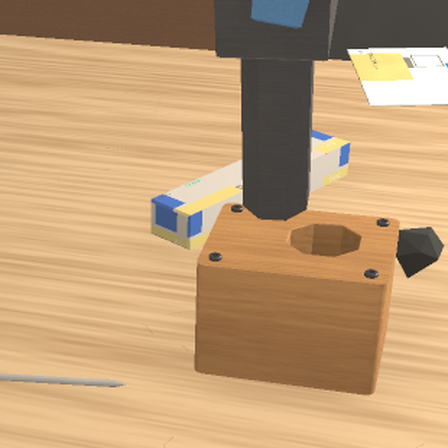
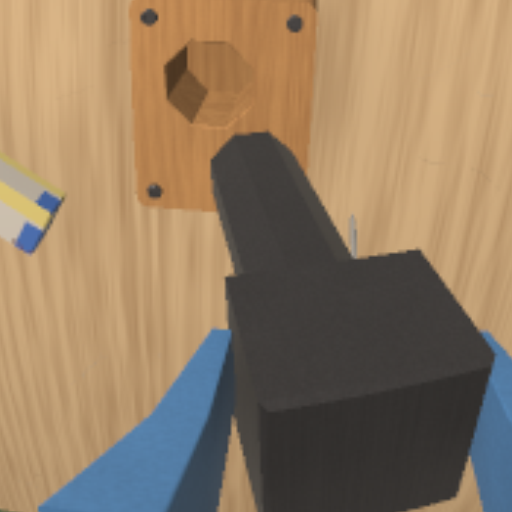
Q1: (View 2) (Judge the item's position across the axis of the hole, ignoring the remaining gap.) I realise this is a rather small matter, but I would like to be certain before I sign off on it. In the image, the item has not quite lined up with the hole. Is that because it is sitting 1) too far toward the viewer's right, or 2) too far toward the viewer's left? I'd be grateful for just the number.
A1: 1
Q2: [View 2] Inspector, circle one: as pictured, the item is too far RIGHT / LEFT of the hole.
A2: Right
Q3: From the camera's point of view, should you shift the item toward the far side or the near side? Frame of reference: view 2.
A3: The near side
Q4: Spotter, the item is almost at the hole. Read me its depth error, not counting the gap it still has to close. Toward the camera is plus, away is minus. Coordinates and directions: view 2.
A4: -10.0 mm
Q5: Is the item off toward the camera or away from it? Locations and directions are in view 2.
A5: away
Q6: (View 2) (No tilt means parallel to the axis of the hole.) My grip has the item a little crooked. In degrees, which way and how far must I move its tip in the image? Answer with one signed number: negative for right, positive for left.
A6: -15°
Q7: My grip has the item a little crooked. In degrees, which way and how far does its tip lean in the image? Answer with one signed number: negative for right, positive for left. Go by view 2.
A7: 15°
